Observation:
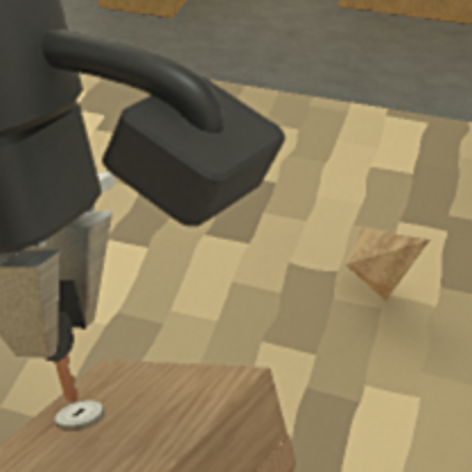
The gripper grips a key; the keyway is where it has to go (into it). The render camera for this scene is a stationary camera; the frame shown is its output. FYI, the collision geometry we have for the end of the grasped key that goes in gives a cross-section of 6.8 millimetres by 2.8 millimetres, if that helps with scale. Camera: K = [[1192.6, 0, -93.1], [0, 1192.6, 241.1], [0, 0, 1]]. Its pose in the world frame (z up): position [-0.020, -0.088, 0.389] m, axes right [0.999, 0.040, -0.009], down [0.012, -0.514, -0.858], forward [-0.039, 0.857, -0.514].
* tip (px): (73,401)
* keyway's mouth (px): (78,412)
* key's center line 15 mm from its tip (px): (64,369)
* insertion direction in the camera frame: [0.31, 0.92, 0.25]
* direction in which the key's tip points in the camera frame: [0.28, 0.92, 0.28]
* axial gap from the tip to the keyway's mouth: 6.6 mm
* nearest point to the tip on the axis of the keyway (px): (74,398)
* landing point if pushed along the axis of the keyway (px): (78,415)
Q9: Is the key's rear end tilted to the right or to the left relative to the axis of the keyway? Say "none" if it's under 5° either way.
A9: none
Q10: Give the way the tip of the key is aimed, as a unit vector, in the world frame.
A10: [0.28, -0.22, -0.93]
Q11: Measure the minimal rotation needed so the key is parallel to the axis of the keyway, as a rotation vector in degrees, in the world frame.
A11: [-1, -1, 0]
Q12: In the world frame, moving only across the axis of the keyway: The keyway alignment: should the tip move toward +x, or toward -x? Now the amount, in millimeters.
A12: +x, 0.6 mm
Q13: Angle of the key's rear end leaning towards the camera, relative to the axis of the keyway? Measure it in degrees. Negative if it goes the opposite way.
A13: 1
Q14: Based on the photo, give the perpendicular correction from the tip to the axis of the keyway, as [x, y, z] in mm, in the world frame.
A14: [0.6, 2.6, -0.5]
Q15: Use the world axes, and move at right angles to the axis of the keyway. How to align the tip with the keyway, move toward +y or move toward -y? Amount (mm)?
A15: Unclear from this view: somewhere between 3.0 mm -y and 7.0 mm +y. I'd look again from closer, or from another side.
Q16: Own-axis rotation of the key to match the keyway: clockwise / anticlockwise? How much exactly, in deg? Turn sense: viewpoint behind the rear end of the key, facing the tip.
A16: Unclear from this view: somewhere between 44° clockwise and 19° anticlockwise. I'd look again from closer, or from another side.
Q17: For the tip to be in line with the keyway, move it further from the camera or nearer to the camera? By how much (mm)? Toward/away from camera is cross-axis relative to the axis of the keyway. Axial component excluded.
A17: further, 2.6 mm
